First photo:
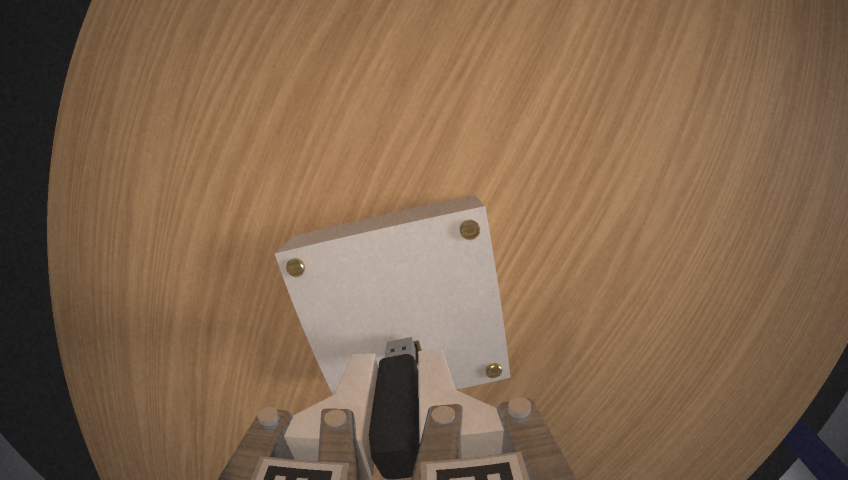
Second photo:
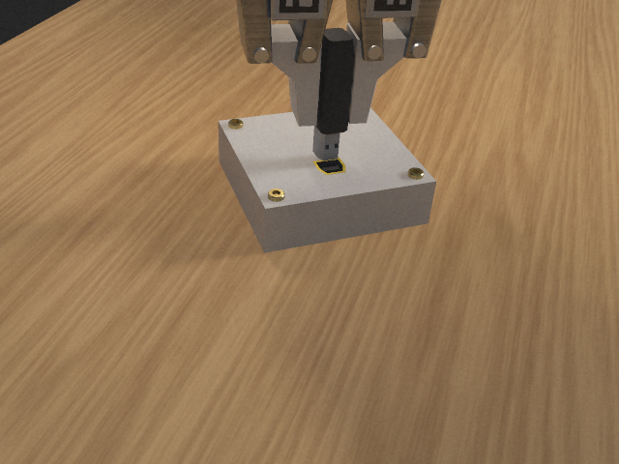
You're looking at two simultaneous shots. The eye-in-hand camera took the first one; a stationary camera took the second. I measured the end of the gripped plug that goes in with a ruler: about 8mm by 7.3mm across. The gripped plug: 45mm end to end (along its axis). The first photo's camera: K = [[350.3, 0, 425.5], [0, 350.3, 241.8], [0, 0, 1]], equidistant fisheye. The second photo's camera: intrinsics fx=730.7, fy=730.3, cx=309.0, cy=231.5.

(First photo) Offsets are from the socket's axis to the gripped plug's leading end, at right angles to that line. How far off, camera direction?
4.2 mm too close to the camera.

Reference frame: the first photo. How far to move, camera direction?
4.2 mm away from the camera.

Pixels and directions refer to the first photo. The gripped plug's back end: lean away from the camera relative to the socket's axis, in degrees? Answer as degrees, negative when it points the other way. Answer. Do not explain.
0
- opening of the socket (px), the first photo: (406, 355)
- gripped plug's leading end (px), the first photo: (402, 348)
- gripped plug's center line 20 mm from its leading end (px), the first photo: (399, 390)
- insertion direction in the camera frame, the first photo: [-0.02, -0.30, 0.95]
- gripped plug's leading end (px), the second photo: (326, 155)
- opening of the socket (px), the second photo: (331, 166)
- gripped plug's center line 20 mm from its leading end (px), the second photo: (330, 104)
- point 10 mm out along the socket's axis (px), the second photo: (333, 142)
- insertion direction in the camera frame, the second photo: [-0.06, 0.80, 0.60]
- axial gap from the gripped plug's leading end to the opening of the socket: 2.1 mm
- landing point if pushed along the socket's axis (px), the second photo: (326, 160)
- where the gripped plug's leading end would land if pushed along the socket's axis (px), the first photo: (402, 344)
